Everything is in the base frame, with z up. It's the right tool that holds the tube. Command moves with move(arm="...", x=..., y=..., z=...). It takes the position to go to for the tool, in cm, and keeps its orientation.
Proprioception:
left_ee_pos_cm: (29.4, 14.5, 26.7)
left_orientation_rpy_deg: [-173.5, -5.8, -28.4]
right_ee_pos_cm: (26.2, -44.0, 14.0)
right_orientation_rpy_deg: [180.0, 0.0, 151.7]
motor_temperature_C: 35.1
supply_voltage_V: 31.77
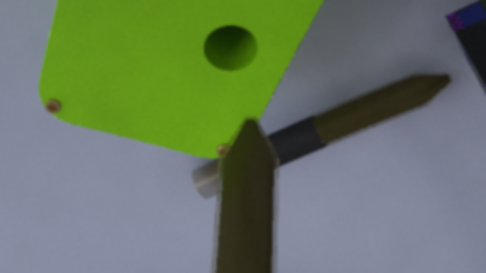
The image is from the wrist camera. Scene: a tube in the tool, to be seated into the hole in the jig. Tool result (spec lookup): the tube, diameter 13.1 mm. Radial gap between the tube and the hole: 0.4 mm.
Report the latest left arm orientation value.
[-173.5, -5.8, -28.4]
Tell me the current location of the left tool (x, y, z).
(29.4, 14.5, 26.7)
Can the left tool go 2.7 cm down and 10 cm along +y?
move(arm="left", x=29.4, y=24.5, z=24.0)
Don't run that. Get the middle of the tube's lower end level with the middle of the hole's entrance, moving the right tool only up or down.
move(arm="right", x=26.2, y=-44.0, z=11.5)
